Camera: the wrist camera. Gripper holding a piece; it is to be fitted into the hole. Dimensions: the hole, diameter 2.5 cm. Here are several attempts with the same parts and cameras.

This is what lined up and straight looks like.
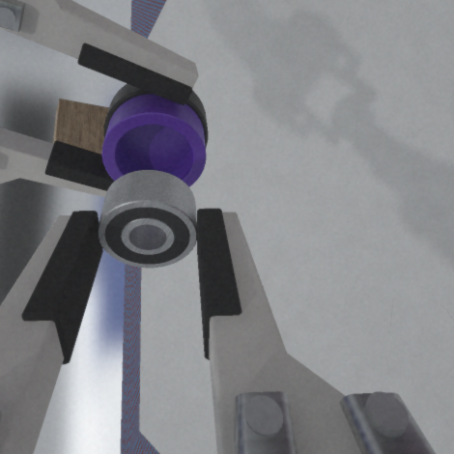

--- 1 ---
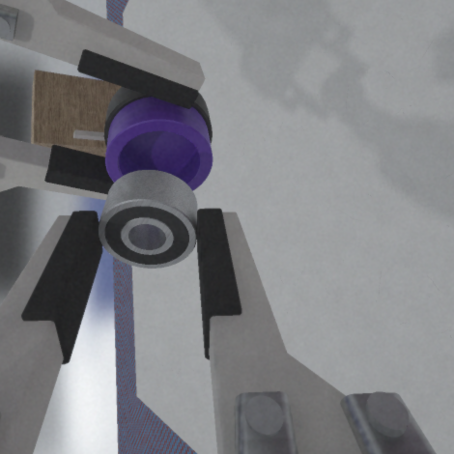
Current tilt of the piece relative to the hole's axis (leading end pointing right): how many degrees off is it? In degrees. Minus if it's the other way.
+7

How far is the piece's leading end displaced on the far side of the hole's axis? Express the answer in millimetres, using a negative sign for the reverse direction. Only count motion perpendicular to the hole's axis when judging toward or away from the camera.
-0.5

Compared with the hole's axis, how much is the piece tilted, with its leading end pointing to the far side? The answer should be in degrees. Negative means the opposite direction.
+6

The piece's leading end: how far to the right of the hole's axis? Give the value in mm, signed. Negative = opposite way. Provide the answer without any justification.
-2.4

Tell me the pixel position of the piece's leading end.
(152, 206)

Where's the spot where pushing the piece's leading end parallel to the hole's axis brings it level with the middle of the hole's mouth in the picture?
(152, 163)

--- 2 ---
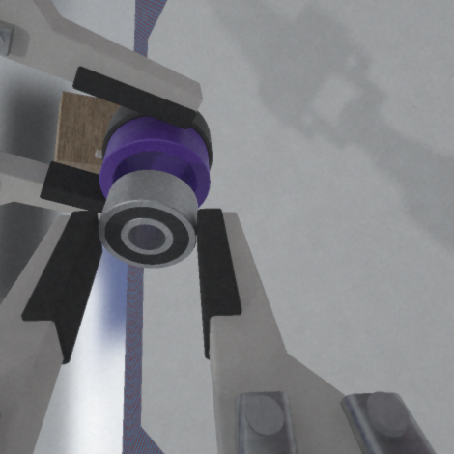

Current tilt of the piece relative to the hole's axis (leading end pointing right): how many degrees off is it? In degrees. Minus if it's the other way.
+4

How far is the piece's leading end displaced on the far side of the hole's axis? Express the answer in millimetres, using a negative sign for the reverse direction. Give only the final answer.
-2.2

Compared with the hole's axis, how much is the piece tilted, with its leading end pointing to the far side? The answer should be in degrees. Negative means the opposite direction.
+1

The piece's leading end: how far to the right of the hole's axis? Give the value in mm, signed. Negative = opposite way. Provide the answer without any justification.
-0.2

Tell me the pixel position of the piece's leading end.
(152, 206)

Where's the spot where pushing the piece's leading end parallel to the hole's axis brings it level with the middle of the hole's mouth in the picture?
(155, 179)

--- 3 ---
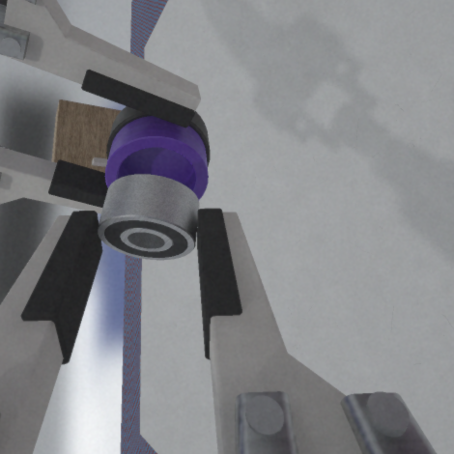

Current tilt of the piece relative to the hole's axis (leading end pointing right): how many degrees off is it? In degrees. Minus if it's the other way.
+5

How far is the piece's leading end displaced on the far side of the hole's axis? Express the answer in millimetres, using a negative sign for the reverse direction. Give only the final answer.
-8.0

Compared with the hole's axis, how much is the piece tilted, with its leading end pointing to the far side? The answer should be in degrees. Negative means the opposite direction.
-17

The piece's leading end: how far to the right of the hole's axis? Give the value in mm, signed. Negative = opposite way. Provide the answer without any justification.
-0.6

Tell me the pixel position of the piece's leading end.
(153, 201)

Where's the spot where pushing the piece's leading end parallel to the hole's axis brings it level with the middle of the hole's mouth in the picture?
(156, 160)

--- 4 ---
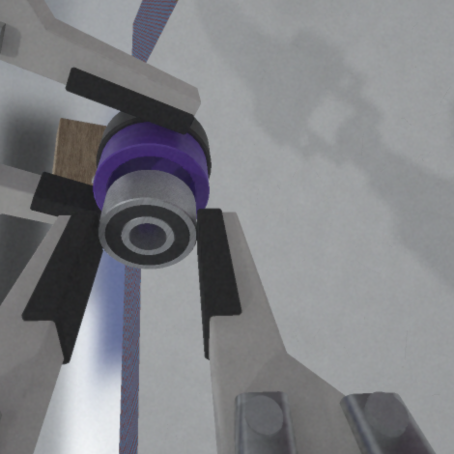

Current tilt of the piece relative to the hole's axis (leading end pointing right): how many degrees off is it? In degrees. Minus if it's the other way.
0

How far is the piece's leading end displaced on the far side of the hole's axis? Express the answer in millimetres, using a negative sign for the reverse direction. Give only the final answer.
0.0

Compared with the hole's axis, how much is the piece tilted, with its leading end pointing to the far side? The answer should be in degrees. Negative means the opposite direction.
0

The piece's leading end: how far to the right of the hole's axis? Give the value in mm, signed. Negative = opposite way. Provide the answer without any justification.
0.0

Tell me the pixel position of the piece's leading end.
(150, 206)

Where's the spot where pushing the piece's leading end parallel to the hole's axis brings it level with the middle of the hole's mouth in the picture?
(151, 194)

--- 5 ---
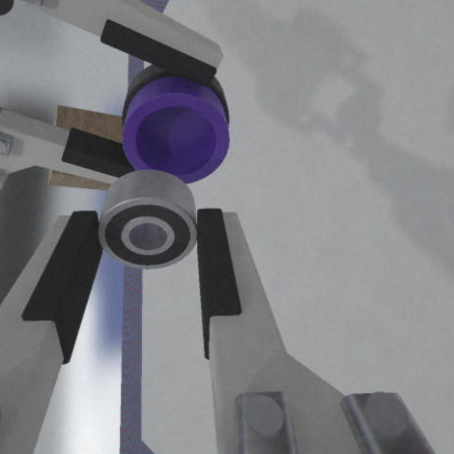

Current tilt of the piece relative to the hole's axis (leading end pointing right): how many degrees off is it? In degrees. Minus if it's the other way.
-1

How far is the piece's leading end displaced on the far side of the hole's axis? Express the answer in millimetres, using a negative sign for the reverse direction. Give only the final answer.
+7.3

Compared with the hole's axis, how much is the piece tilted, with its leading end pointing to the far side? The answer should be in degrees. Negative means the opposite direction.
+2

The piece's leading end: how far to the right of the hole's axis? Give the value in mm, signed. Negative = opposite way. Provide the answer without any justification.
-6.9

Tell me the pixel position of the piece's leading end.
(149, 206)

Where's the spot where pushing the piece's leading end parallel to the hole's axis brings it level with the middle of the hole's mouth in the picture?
(153, 162)

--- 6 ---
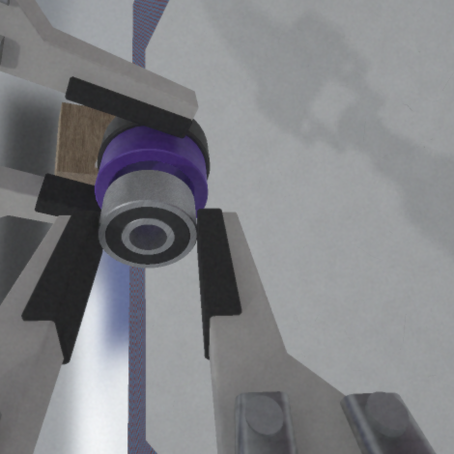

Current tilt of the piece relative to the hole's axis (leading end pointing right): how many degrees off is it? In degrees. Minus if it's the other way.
-2

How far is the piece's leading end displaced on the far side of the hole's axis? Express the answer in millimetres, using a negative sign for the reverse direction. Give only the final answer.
-3.0

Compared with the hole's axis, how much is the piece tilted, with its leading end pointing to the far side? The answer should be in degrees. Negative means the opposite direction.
0

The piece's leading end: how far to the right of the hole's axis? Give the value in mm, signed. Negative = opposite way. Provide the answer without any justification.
-0.4

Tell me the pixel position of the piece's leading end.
(149, 205)

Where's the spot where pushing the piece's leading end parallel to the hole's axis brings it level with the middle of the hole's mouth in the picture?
(151, 188)
